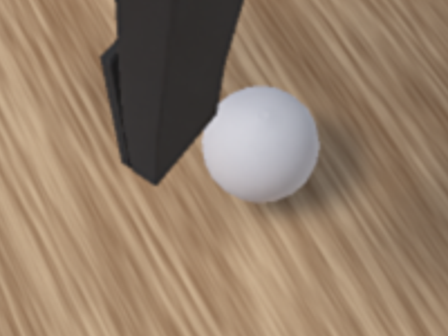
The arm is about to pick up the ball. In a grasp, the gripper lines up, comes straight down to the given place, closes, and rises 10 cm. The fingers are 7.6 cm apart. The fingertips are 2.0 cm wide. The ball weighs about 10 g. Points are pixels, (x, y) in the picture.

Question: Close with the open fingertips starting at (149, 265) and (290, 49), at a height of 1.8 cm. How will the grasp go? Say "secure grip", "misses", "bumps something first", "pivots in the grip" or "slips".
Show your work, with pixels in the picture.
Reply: Way in: clear.
The fingers overlap it by 1.4 cm from their tips.
Width at the pads: 3.0 cm
Once gripped, the pads press on it about 10° from head-on.
Weight: about 10 g
Center of mass: (260, 144), 0.6 cm horizontally from the middle of where it's gripped
The pads can hold that.
Answer: secure grip
